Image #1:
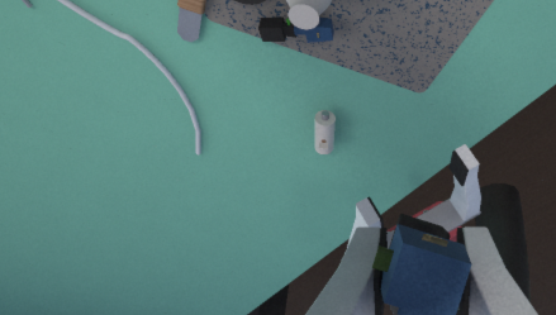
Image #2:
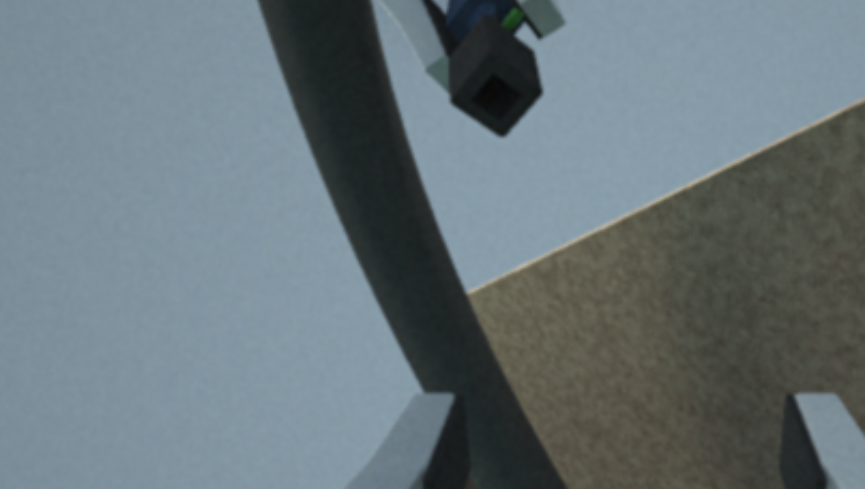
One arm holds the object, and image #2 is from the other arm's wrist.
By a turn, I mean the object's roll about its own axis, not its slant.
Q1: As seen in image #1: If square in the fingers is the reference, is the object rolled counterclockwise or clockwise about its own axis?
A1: clockwise
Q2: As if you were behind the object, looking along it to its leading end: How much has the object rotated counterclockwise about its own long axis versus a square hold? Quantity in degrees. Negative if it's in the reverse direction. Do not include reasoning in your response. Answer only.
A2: -18
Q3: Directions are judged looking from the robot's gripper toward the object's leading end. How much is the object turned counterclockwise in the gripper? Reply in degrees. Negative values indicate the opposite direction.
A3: -18
